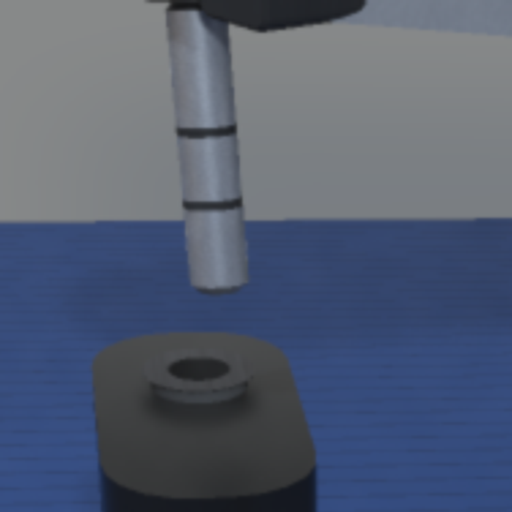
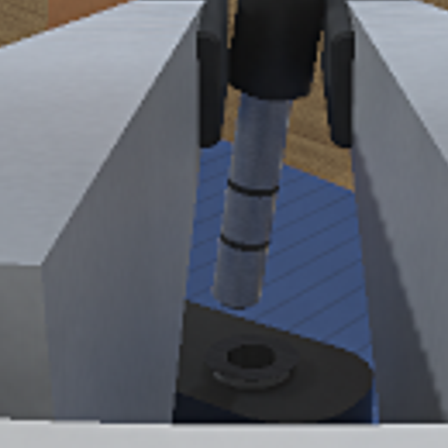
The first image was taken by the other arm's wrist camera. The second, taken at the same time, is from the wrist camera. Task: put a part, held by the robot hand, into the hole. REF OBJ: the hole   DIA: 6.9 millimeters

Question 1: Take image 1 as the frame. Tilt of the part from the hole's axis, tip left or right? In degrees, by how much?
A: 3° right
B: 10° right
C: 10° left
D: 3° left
A
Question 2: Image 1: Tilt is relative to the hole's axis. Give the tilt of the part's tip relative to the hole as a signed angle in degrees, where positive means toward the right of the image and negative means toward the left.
+3°
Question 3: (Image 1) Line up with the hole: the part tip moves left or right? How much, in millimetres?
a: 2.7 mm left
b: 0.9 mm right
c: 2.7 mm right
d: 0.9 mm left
a
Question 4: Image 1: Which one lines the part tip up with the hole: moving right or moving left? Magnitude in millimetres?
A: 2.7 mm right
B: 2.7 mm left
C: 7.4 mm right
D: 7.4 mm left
B
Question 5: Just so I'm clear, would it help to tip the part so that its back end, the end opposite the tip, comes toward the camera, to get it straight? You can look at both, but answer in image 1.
Yes
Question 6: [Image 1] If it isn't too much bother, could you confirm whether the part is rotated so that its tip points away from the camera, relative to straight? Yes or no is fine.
No
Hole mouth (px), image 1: (198, 369)
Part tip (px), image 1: (220, 290)
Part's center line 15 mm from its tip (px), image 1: (208, 148)
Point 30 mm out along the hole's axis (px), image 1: (188, 95)
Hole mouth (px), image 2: (252, 356)
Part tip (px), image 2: (235, 301)
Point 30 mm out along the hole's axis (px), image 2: (250, 146)
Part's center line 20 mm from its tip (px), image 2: (256, 160)
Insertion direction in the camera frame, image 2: [0.00, 0.97, 0.24]
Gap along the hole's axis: 9.3 mm
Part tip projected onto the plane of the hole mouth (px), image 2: (236, 363)
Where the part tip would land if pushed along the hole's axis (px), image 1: (222, 371)
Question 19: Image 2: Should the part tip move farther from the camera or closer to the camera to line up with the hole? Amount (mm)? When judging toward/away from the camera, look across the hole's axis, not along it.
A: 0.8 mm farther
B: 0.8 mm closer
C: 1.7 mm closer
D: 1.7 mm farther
D
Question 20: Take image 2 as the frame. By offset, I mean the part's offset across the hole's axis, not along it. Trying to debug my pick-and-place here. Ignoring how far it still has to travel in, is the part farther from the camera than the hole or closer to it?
Closer
